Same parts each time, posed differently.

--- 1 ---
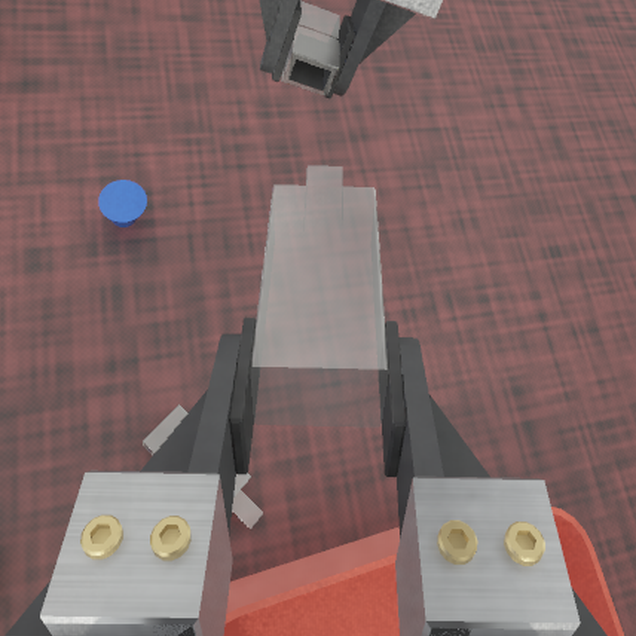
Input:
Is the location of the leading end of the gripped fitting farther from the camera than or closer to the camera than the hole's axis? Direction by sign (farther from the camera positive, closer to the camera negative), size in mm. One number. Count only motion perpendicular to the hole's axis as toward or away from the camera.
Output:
+13.0
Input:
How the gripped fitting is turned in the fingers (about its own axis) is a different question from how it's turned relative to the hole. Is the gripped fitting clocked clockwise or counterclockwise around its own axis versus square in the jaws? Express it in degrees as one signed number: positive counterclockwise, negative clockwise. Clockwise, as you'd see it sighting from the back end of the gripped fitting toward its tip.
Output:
0
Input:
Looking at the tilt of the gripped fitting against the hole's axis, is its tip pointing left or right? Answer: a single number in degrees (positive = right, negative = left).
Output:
0
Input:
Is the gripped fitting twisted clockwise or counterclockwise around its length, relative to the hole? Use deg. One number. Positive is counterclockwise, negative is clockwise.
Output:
+19

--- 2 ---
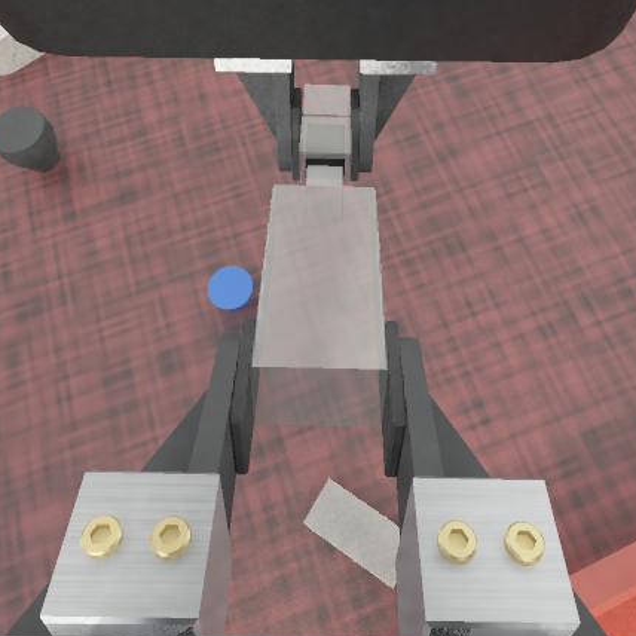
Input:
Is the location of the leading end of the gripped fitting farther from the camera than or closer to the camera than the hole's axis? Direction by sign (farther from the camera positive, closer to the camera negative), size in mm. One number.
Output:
0.0
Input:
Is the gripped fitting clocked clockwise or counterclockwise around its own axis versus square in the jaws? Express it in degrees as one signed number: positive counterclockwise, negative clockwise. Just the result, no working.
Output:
0
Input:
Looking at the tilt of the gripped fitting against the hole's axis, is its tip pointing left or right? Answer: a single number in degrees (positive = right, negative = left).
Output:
0
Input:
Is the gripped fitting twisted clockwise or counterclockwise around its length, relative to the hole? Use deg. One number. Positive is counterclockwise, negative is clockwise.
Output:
0

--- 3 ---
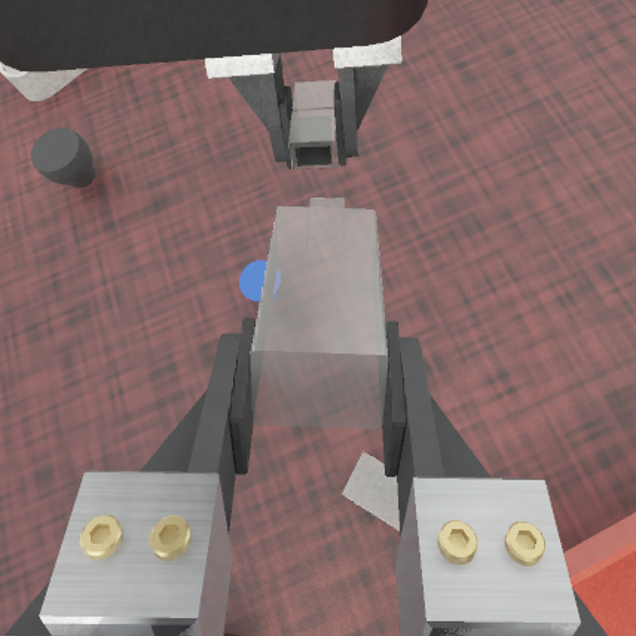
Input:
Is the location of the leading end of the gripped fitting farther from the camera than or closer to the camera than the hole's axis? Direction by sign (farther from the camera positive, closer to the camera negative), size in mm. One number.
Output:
+0.5
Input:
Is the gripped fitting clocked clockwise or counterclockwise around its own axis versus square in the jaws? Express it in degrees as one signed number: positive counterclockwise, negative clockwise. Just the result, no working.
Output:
0
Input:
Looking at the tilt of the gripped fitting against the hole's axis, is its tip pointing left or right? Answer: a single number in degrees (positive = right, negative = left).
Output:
+1
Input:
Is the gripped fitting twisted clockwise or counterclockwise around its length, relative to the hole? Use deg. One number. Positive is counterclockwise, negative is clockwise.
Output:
-6

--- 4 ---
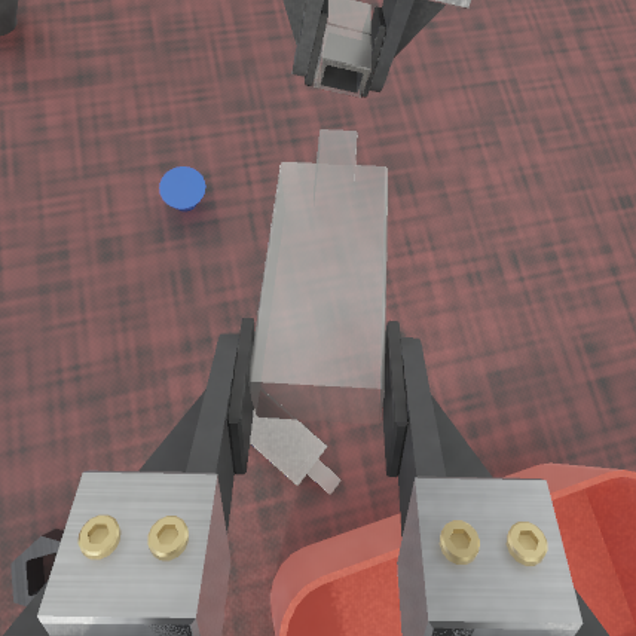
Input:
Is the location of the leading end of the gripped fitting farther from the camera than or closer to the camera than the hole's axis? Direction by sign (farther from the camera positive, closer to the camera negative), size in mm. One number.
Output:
+1.7
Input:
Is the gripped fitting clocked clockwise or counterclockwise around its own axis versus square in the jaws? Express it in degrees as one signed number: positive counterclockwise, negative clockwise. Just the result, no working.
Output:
+2
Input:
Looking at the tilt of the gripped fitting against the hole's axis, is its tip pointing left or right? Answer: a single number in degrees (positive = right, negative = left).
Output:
+1
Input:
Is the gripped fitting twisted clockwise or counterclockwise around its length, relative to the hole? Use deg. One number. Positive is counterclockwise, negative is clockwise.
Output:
+14
